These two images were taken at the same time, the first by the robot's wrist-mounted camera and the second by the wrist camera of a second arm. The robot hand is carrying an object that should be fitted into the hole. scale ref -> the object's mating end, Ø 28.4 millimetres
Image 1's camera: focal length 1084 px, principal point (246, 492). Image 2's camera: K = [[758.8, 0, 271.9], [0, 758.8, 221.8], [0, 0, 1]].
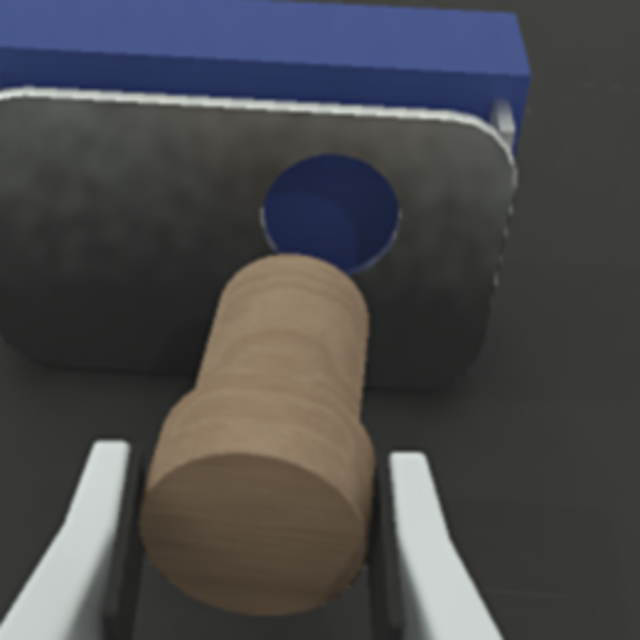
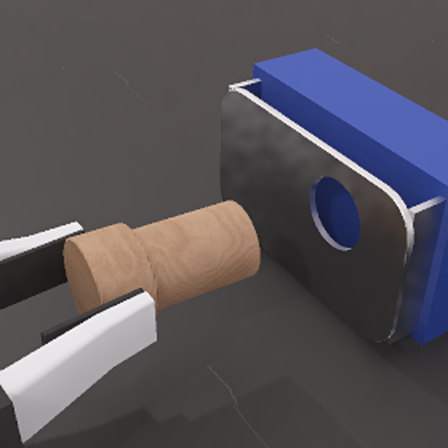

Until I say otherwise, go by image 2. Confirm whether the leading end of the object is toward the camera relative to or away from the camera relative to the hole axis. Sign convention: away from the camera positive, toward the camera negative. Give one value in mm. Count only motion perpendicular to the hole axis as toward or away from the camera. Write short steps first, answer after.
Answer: Image 2: tip at (239, 238), hole at (334, 213)
Image 1: tip at (292, 321), hole at (330, 218)
Let g be the gap along the axis, d the offset away from image 2's camera, and s the offset downward in image 2
s ≈ -4.3 mm
In image 2 it looks 35.0 mm out along the axis: 0.82 g + 0.57 d + 0.01 s = 35.0
In image 1 it looks -5.9 mm across the axis (right is positive): -0.74 d + 0.67 s = -5.9
Solving: g = 39.9 mm, d = 4.1 mm
=> +4.1

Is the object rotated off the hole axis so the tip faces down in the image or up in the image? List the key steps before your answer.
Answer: Tip at (239, 238)
50 mm back along its center line: (108, 281)
If it were straight, that would be at (112, 288)
The difference has a component of 7.0 px up in the image
At about 3.06 px/mm, that's 7.0 / 3.06 = 2.3 mm
Its tail end leans asin(2.3 / 50) = 3° that way, so its tip points down in the image
=> Down

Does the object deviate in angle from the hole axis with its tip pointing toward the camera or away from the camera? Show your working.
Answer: Tip at (239, 238)
50 mm back along its center line: (108, 281)
If it were straight, that would be at (112, 288)
The difference has a component of 1.5 px away from the camera
At about 0.94 px/mm, that's 1.5 / 0.94 = 1.6 mm
Its tail end leans asin(1.6 / 50) = 2° that way, so its tip points toward the camera
=> Toward
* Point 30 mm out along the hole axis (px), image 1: (325, 295)
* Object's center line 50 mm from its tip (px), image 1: (258, 500)
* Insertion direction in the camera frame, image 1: [0.08, -0.69, 0.72]
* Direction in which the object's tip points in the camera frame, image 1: [0.14, -0.67, 0.73]
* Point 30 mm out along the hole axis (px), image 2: (270, 239)
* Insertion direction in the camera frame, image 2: [0.80, -0.31, 0.51]
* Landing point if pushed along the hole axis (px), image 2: (324, 205)
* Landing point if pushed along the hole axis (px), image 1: (302, 215)
